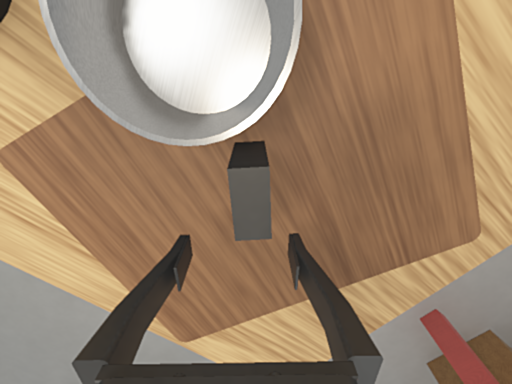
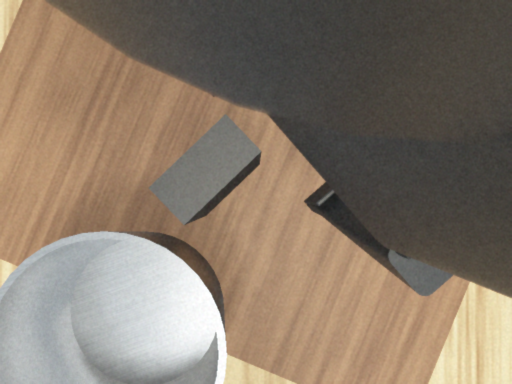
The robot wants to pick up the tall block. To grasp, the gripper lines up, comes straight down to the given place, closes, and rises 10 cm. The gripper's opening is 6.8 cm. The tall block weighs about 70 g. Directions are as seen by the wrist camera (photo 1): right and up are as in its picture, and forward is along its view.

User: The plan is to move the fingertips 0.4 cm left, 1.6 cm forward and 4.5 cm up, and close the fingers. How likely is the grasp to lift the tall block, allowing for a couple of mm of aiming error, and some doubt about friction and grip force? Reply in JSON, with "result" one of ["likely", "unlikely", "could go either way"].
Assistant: {"result": "likely"}
